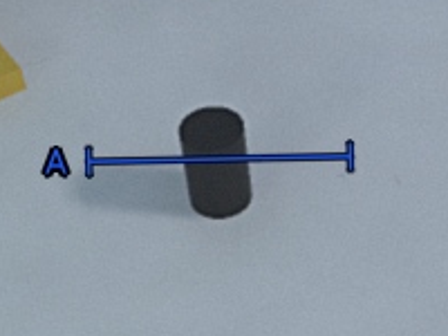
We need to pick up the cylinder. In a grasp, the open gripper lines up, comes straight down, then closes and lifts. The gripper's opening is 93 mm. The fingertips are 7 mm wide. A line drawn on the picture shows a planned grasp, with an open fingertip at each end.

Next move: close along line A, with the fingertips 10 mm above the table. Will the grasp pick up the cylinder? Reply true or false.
true
